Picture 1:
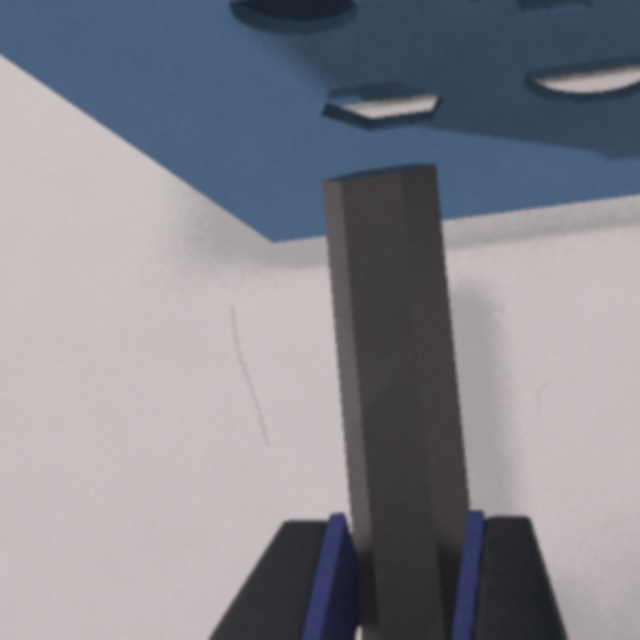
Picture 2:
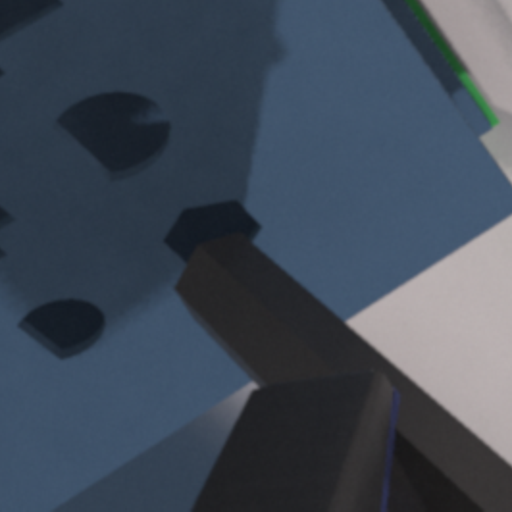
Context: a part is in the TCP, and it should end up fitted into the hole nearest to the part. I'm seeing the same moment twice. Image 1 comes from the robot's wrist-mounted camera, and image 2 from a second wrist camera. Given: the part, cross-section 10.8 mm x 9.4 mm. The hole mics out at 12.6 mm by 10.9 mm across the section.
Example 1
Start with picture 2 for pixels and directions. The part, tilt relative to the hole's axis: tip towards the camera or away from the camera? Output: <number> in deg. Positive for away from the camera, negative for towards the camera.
14
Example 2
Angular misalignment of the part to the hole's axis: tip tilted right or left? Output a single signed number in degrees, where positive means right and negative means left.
-23
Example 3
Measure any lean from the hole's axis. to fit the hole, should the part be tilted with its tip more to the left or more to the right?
right
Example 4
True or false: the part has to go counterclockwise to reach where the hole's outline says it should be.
True.
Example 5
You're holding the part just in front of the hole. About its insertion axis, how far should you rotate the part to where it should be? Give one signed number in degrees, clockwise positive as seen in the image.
-10°
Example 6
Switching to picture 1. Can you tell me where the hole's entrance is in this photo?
x=382, y=107
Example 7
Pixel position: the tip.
x=379, y=171
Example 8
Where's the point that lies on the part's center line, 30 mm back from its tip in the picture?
x=410, y=503
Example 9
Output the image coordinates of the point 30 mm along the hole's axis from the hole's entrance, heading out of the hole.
x=358, y=441
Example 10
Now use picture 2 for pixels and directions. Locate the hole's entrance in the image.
x=211, y=236
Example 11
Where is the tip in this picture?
x=216, y=274
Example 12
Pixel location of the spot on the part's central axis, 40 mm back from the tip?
x=407, y=455
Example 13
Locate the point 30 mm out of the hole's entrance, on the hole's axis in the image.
x=227, y=450
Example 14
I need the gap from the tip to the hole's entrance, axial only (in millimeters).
6 mm
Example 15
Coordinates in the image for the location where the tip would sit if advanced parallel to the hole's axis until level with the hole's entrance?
x=213, y=235
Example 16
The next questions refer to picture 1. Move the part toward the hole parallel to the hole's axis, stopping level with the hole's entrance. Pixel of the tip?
x=383, y=108
